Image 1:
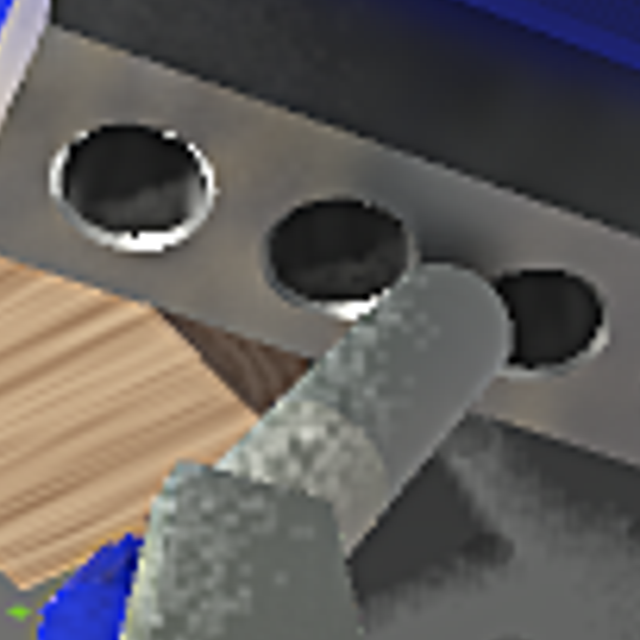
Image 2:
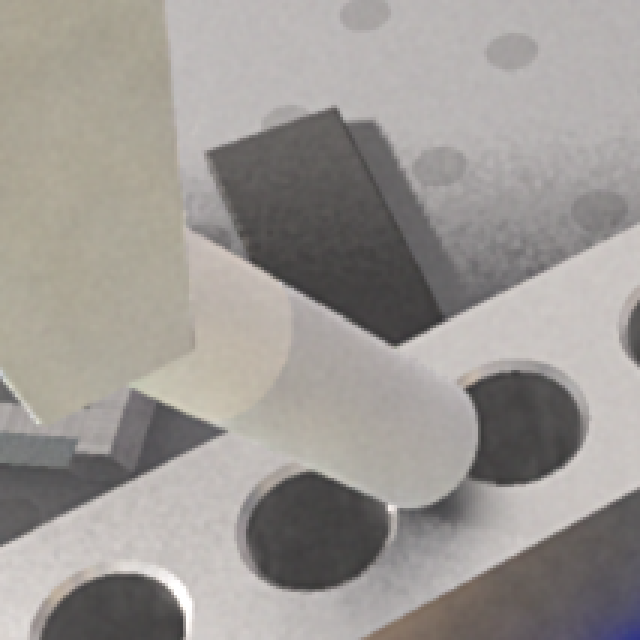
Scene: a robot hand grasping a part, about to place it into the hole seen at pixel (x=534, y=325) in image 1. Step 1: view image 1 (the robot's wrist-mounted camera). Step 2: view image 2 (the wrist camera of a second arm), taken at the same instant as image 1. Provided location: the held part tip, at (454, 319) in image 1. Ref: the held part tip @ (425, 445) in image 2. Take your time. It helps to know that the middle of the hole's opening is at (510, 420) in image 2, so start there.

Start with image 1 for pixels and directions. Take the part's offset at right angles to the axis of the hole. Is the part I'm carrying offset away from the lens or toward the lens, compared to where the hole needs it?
It's offset toward the lens.

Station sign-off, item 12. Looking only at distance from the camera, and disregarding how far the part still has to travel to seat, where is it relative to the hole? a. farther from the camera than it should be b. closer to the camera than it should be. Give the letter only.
b

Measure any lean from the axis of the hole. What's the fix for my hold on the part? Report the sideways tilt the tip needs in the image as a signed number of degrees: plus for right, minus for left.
-25°

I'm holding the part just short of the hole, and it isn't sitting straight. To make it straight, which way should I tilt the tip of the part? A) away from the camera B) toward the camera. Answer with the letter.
B
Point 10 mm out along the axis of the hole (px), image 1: (543, 408)
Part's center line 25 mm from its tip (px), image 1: (322, 464)
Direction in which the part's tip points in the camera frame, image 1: [0.45, -0.38, 0.81]
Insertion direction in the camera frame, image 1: [0.00, -0.64, 0.77]
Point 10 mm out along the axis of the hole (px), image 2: (499, 349)
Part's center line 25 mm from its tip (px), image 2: (236, 348)
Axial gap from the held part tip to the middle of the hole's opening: 3 mm
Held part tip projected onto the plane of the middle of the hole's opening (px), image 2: (429, 463)
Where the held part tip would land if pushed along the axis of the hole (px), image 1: (452, 298)

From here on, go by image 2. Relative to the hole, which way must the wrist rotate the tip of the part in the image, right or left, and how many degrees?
Left, 28 degrees
